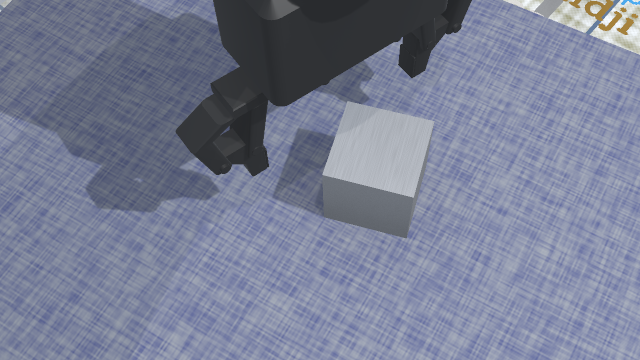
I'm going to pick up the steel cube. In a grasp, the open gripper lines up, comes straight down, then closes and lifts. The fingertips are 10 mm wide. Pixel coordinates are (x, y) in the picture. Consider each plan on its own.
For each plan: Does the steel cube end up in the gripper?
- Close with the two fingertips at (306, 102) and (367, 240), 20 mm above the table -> No
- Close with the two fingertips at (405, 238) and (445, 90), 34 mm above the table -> Yes
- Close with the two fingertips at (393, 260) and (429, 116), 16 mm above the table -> Yes
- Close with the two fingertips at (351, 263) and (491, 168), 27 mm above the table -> No
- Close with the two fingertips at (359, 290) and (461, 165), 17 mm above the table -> No
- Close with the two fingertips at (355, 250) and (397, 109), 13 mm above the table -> Yes
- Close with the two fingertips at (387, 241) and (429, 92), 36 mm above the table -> Yes
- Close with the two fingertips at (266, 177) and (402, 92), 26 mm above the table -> No
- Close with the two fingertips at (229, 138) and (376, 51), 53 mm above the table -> No
